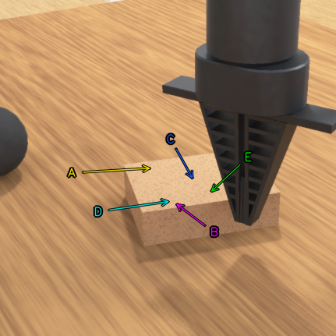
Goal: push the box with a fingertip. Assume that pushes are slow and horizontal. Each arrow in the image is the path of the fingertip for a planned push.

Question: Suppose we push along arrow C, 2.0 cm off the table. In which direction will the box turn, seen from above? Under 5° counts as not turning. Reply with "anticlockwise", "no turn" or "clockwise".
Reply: no turn

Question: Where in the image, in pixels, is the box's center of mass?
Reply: (198, 194)

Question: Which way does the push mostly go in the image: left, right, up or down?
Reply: down

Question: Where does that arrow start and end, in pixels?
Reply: From (176, 148) to (192, 177)
